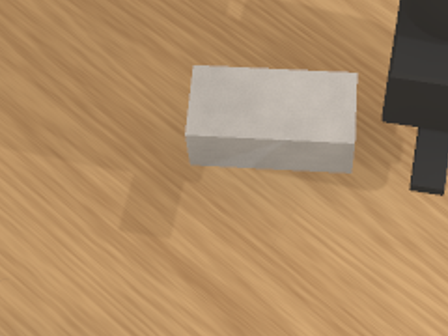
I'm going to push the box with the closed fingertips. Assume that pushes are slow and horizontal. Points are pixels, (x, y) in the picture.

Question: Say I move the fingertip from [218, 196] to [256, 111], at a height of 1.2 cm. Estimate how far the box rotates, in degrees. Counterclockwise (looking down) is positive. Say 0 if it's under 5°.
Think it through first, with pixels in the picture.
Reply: In the picture, it goes mostly up.
The center of mass is at [272, 119].
The push's line passes left of the center of mass.
Pushing up, left of the center of mass, turns it clockwise.
Answer: -33
